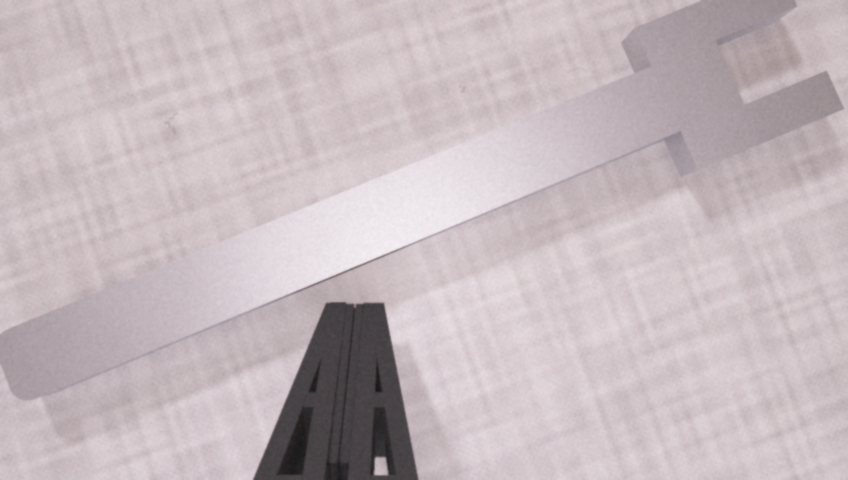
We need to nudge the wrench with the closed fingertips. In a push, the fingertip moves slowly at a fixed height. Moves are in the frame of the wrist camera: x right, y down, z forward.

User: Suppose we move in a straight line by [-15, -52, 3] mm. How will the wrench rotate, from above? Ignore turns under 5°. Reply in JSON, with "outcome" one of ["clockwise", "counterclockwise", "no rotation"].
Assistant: {"outcome": "clockwise"}

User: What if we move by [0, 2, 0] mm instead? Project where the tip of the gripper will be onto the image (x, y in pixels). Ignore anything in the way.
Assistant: [354, 336]

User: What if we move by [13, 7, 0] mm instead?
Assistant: [417, 357]

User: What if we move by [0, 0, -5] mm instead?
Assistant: [353, 327]

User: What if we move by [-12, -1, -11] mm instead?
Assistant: [289, 327]
